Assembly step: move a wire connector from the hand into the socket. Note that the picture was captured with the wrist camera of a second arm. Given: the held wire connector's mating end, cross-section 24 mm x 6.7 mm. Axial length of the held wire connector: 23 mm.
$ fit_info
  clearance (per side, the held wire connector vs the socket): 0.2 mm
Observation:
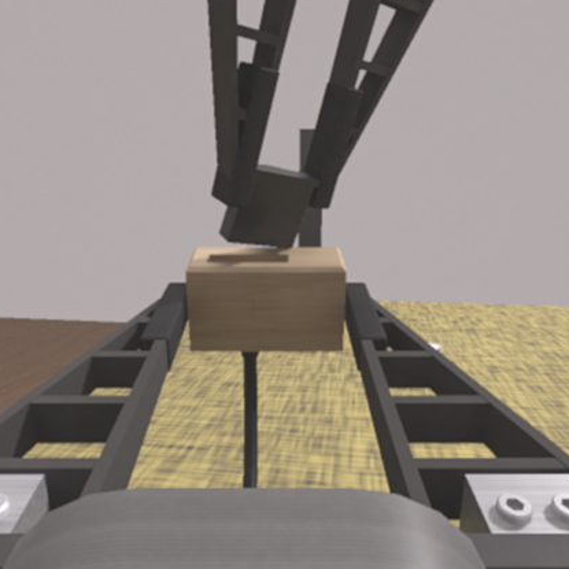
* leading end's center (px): (256, 241)
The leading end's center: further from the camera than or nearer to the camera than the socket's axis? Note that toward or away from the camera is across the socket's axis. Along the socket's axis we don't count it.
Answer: further
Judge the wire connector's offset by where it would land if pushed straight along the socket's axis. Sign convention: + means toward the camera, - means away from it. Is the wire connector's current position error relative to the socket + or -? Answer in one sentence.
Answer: The error is -.
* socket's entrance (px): (248, 258)
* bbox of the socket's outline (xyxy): [206, 254, 288, 262]
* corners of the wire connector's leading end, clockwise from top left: (217, 233), (282, 239), (293, 249), (227, 242)
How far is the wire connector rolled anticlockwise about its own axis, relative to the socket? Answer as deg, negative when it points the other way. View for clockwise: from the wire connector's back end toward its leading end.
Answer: 32
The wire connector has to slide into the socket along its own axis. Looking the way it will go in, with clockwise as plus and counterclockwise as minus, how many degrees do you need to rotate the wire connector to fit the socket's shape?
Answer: +32°
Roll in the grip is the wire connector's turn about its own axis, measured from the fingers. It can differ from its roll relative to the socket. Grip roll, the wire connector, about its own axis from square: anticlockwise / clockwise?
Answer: clockwise
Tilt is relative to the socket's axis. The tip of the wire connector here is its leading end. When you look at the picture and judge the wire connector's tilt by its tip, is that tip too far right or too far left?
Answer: The tip is too far left.
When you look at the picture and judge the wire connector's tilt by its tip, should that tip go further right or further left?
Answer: The tip should go further right.
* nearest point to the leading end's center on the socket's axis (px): (247, 246)
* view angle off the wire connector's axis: 72°
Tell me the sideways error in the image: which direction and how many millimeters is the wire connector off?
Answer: Right, 2.6 mm
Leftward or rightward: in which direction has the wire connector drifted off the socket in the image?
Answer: Rightward
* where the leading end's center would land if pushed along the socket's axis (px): (256, 253)
